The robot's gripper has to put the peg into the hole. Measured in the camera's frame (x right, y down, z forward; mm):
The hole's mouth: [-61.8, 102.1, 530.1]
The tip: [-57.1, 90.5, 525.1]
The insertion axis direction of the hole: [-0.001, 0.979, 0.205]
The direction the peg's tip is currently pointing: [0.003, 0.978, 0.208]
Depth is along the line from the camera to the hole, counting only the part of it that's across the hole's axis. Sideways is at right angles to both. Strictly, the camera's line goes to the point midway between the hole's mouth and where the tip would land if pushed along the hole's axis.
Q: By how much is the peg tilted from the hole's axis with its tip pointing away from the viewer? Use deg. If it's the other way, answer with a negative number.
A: 0.2
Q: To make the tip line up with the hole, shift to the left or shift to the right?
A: Left
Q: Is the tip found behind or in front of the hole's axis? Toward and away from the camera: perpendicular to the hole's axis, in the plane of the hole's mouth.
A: In front
